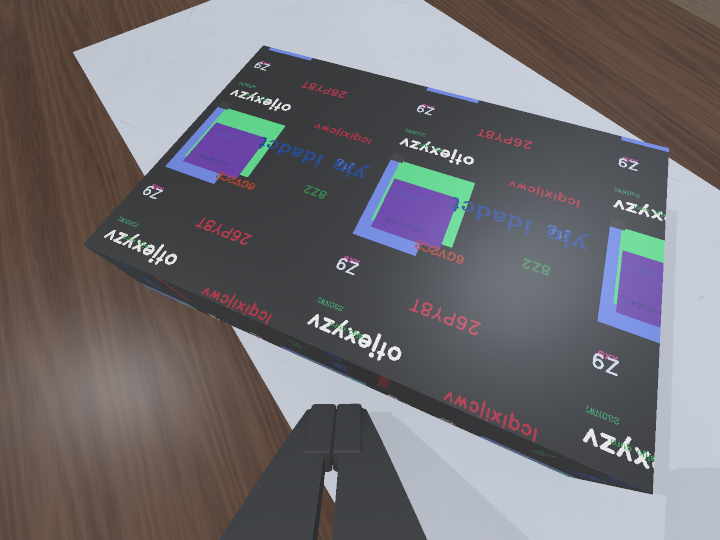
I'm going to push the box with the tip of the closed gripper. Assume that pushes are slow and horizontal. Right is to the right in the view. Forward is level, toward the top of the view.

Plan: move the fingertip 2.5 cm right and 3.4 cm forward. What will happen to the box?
It slides, and turns counterclockwise by about 15° (seen from above).

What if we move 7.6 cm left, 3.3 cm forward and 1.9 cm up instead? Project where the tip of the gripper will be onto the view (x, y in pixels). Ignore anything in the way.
(100, 298)

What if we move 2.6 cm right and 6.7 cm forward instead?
(405, 235)

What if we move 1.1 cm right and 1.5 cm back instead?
(372, 466)

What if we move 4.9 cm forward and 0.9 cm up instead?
(339, 265)
